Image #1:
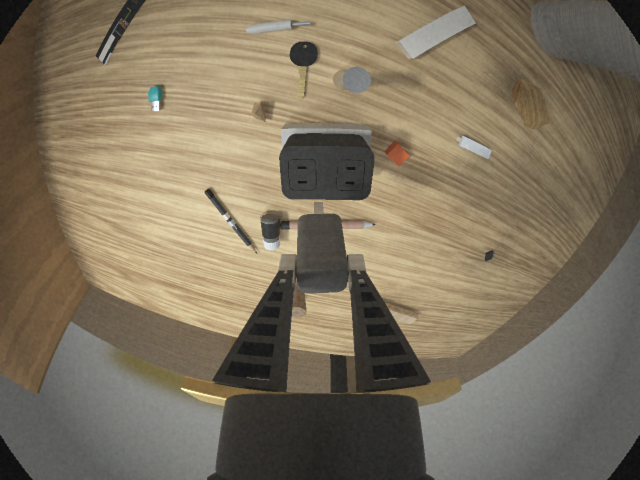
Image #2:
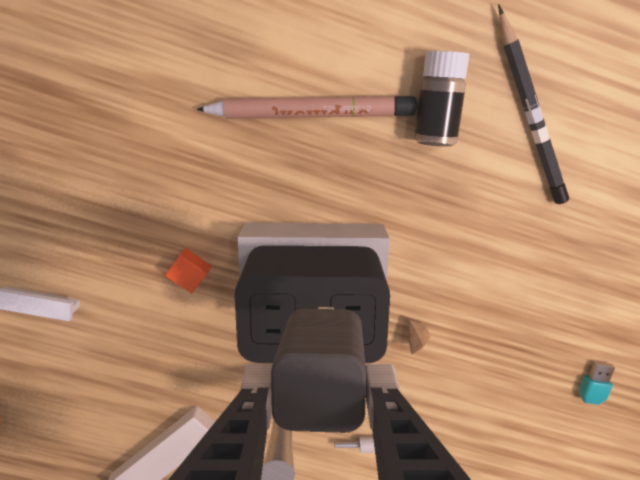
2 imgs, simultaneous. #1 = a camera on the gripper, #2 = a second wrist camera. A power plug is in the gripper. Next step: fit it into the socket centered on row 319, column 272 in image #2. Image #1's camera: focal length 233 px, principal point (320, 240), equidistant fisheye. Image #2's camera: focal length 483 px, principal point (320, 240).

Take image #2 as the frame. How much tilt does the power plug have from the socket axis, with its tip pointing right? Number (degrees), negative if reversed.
3.8
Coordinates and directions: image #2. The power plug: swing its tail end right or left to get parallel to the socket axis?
right
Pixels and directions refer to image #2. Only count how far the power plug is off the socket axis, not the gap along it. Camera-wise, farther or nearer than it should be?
Nearer
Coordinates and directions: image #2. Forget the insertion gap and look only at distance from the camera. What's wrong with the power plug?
Too close to the camera.
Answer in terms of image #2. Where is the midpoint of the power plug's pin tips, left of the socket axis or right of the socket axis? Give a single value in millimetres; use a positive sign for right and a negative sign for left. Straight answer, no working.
24
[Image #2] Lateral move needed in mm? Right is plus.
-24 mm
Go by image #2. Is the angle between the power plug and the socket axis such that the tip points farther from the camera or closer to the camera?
farther
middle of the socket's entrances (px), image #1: (350, 175)
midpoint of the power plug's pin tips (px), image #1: (318, 209)
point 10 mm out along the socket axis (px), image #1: (352, 181)
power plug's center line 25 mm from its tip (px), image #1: (319, 234)
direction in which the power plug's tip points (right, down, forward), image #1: [-0.04, -0.74, 0.67]
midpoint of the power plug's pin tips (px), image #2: (326, 323)
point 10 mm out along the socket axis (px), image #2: (270, 329)
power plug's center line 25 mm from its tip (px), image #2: (323, 346)
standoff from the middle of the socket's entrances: 29 mm
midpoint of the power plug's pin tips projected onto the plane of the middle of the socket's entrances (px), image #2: (325, 293)
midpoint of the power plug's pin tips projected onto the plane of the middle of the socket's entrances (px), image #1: (318, 190)
